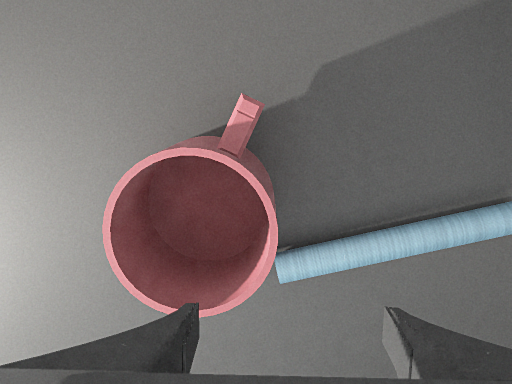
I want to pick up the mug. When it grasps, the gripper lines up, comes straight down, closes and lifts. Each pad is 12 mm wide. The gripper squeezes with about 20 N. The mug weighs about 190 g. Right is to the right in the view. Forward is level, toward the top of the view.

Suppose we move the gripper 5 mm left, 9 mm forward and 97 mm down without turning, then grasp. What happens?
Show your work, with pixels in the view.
Open fingertips: [213, 220] and [327, 222]
Their height above the table: 42 mm
Way in: clear.
The fingers overlap it by 34 mm from their tips.
Width at the pads: 5 mm
Once gripped, the pads press on it about 10° from head-on.
Weight: about 190 g
Center of mass: [206, 203], 36 mm horizontally from the middle of where it's gripped
The pads can hold that.
Answer: It's held firmly, and lifts cleanly.

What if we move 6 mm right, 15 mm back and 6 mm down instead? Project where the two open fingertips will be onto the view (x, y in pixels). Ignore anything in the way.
[219, 352] and [392, 356]
